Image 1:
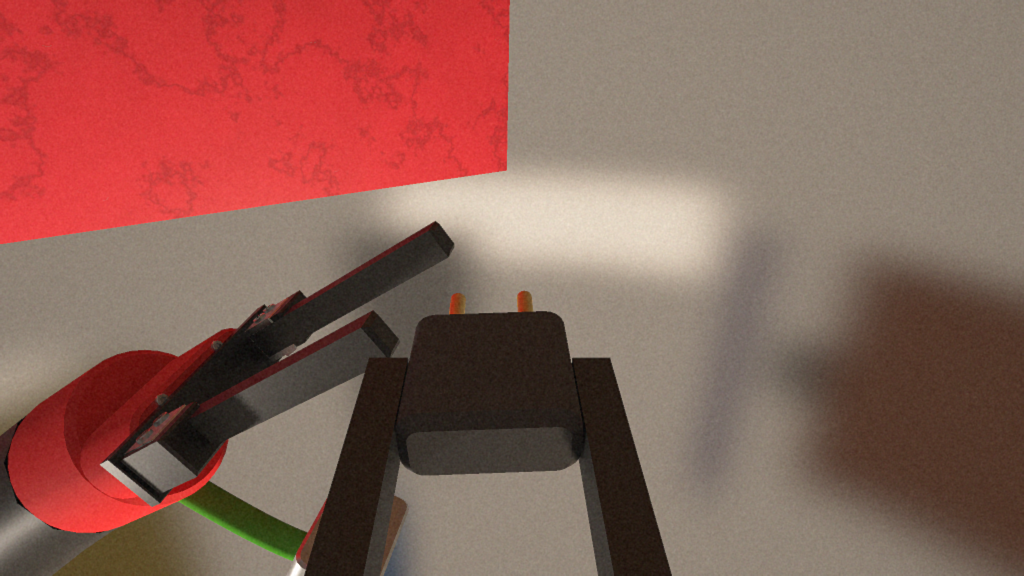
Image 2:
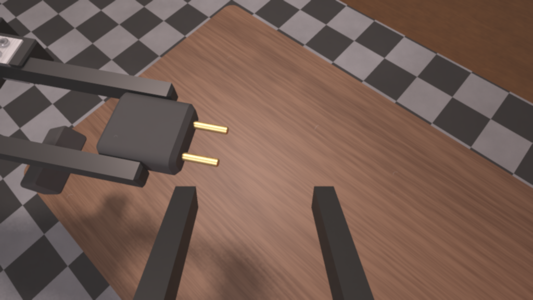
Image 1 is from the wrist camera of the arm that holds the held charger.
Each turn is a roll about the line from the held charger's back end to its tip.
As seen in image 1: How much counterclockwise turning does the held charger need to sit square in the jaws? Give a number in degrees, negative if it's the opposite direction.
-3
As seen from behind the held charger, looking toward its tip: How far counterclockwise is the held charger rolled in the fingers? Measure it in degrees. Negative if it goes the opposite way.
3
